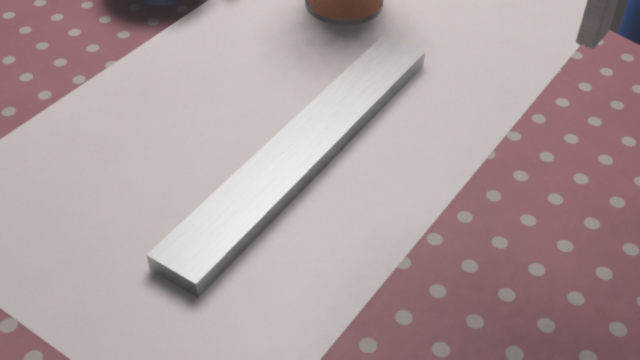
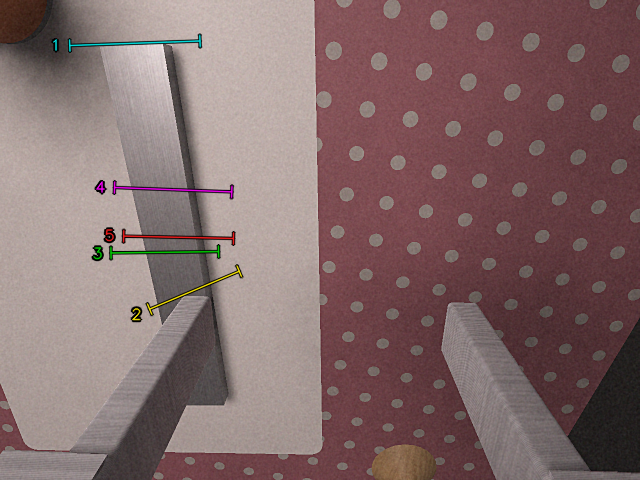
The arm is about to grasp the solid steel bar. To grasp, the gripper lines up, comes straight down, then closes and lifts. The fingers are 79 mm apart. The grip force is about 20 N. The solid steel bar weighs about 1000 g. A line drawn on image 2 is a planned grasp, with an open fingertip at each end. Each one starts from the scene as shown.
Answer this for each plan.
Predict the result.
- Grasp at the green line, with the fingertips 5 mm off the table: It's held firmly, and lifts cleanly.
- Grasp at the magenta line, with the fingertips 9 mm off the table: It swings in the fingers, since they grip too far from its center of mass.
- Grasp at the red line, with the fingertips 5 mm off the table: It's held firmly, and lifts cleanly.
